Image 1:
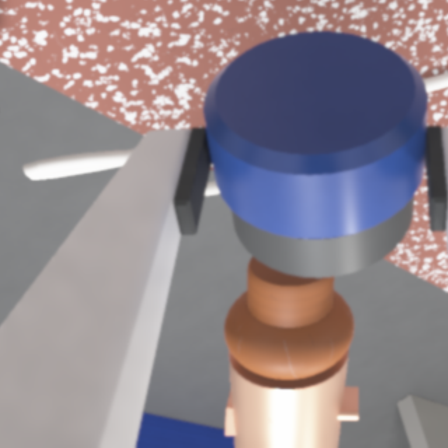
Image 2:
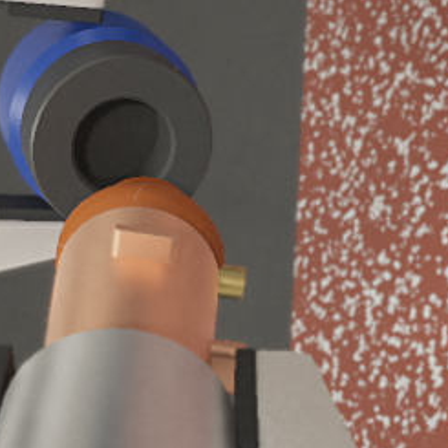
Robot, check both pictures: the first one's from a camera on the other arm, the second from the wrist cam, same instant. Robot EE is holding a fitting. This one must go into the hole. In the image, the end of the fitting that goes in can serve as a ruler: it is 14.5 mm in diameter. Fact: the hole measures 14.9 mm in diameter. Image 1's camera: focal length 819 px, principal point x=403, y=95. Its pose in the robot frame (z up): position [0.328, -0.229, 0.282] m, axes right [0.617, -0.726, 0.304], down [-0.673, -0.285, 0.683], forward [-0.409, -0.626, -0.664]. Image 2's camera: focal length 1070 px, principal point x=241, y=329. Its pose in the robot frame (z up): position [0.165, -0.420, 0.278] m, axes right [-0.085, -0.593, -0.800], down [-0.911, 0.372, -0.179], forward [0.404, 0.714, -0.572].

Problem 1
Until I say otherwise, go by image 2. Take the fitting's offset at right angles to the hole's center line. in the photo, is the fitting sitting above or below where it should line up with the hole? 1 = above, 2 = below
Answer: 2
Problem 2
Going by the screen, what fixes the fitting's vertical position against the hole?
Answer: Bring it higher
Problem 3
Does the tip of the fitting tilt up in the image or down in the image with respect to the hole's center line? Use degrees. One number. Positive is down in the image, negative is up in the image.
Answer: -0.5
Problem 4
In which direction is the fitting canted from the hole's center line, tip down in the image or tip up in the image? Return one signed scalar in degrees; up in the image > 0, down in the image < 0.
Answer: 0.5
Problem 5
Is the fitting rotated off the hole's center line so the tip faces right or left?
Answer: Right
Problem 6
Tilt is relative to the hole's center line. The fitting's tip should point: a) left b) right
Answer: a
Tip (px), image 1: x=291, y=262
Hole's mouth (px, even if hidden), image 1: x=324, y=207
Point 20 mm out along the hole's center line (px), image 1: x=329, y=288
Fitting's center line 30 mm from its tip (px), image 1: x=287, y=406
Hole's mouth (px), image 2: x=124, y=148
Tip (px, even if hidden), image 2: x=145, y=222
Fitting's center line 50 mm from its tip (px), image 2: x=119, y=430
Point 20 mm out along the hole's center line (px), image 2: x=160, y=198
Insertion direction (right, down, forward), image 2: [-0.33, -0.47, 0.81]
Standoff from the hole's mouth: 13.7 mm
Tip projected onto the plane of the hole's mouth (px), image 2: x=122, y=186
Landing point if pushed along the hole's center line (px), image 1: x=285, y=205
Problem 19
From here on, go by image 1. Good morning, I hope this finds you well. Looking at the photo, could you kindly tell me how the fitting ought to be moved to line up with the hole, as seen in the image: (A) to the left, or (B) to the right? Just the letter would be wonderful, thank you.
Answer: B
